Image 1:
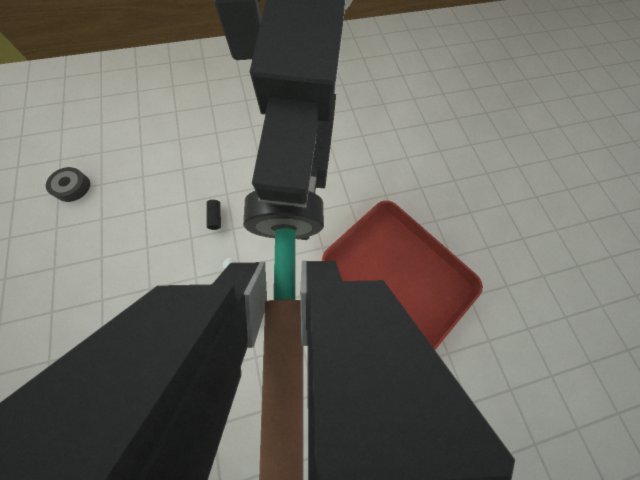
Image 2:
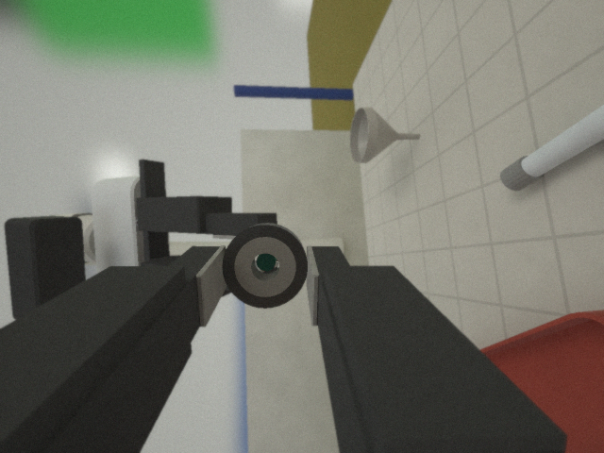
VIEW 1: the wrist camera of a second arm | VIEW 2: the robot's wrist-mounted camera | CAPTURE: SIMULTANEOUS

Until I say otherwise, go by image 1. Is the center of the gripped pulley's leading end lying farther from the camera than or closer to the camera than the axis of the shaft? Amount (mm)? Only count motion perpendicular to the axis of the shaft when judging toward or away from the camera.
Farther, 1.0 mm
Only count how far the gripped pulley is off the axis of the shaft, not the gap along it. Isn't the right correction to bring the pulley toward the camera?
Yes
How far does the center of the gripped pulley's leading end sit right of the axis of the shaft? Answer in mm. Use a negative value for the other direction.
-0.7
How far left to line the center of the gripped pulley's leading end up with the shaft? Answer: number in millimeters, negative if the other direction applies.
-0.7
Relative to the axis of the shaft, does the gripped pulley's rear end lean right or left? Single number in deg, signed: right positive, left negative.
0.0
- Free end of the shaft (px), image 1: [285, 231]
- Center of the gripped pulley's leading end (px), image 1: [284, 228]
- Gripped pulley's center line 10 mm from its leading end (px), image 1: [284, 209]
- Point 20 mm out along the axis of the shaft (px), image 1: [286, 193]
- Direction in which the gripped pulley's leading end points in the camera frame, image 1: [0.02, 0.96, -0.27]
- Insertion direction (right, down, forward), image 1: [0.02, 0.96, -0.27]
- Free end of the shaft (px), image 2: [266, 261]
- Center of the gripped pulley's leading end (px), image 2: [267, 261]
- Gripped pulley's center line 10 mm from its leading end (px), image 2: [265, 265]
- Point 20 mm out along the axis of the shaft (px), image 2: [262, 271]
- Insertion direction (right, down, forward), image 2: [-0.05, -0.09, 0.99]
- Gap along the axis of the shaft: 1.9 mm
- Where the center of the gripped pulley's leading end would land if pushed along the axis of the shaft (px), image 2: [267, 260]
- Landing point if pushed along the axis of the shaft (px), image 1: [284, 232]
